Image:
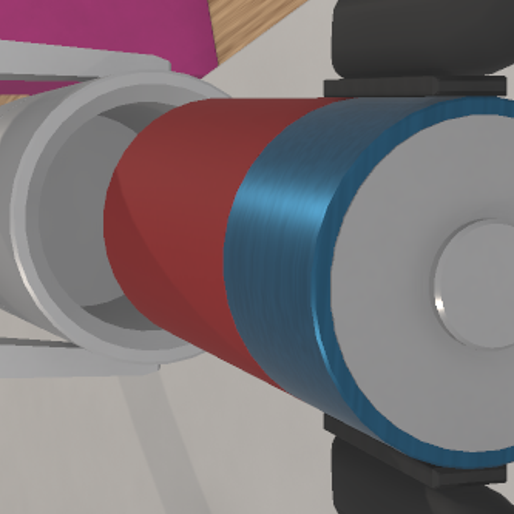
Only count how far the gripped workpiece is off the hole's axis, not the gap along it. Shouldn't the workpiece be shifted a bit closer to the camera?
Yes
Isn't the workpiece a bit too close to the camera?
No
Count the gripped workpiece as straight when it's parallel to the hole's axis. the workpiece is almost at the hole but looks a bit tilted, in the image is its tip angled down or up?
its tip is angled up.
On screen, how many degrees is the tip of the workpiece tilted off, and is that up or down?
3°, up
